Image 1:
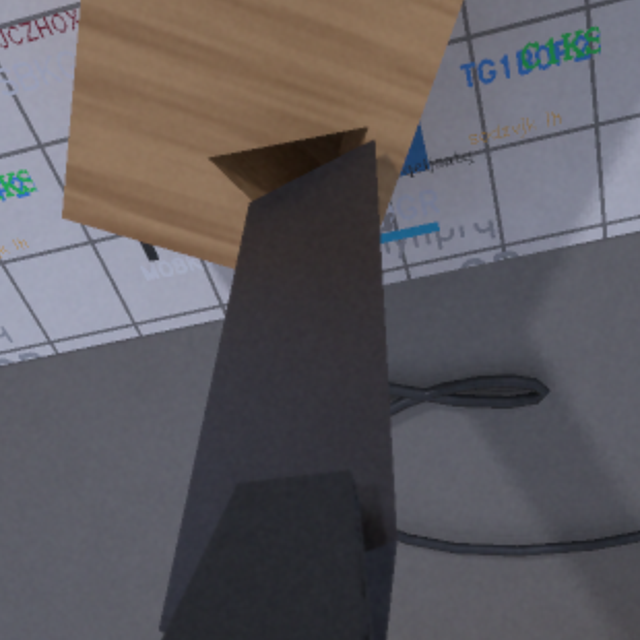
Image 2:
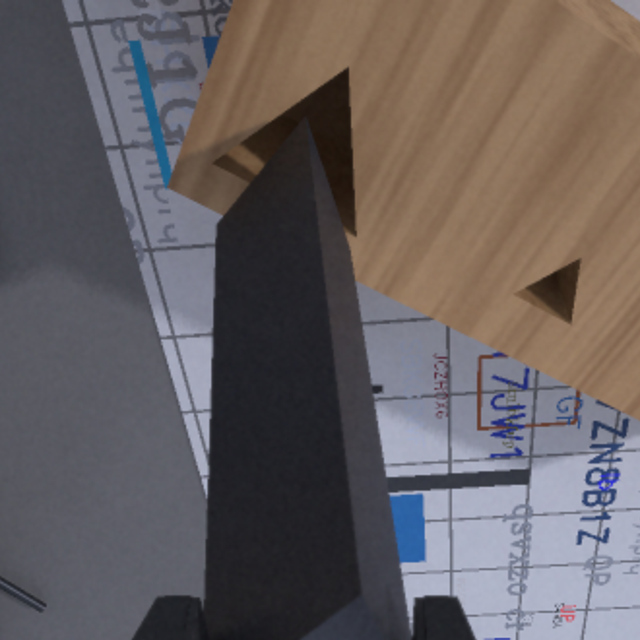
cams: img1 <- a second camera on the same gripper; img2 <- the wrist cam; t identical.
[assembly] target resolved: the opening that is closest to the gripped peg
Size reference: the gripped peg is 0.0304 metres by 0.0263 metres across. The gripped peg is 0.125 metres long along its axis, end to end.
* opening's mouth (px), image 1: (299, 187)
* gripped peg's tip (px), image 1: (330, 207)
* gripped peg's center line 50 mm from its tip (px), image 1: (325, 320)
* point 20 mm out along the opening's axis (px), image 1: (293, 234)
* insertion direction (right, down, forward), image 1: [0.00, -0.74, 0.68]
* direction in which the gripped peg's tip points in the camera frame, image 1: [-0.03, -0.66, 0.75]
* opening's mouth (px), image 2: (305, 159)
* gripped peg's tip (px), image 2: (291, 199)
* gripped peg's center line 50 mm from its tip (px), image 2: (301, 333)
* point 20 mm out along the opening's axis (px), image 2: (300, 200)
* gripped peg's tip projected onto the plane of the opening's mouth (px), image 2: (292, 189)
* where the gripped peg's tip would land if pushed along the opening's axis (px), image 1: (331, 197)
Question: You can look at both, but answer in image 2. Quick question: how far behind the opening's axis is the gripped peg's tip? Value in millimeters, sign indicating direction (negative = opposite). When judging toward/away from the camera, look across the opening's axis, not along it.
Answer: 6.9
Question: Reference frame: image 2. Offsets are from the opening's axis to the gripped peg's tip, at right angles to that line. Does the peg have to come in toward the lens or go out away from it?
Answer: in
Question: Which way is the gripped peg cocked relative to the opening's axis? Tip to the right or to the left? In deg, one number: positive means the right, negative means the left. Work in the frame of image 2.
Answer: -6
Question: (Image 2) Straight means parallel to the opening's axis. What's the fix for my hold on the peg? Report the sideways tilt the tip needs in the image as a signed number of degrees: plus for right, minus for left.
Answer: 6°
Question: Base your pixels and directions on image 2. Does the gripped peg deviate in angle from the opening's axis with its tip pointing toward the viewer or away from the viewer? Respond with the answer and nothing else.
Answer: toward
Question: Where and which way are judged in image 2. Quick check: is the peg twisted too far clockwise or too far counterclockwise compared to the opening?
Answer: counterclockwise
